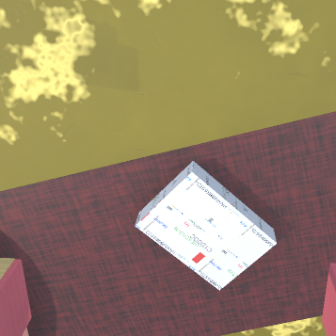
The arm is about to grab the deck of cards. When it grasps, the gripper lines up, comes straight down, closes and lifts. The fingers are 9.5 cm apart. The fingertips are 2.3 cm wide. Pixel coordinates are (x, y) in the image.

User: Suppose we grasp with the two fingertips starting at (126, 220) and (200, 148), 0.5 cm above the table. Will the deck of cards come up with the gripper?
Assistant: Yes.
